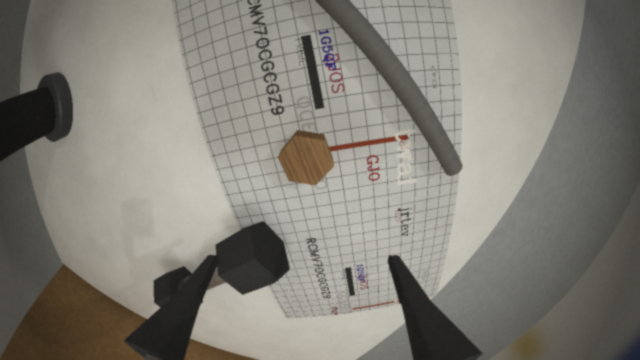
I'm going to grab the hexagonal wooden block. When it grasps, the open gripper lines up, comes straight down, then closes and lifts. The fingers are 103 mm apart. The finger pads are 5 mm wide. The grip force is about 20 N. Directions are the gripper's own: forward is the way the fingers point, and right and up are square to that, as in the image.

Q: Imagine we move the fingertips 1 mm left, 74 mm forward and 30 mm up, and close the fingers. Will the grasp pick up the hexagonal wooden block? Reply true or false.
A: true

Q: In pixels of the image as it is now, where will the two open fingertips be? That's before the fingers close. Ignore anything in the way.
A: (240, 165) and (368, 162)

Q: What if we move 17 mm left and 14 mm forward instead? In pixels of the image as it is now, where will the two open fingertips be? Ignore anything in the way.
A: (203, 241) and (357, 243)

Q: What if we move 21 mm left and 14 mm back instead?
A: (182, 270) and (355, 278)

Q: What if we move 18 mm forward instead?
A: (227, 239) and (381, 238)

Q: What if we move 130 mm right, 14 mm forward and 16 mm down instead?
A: (415, 256) and (516, 239)
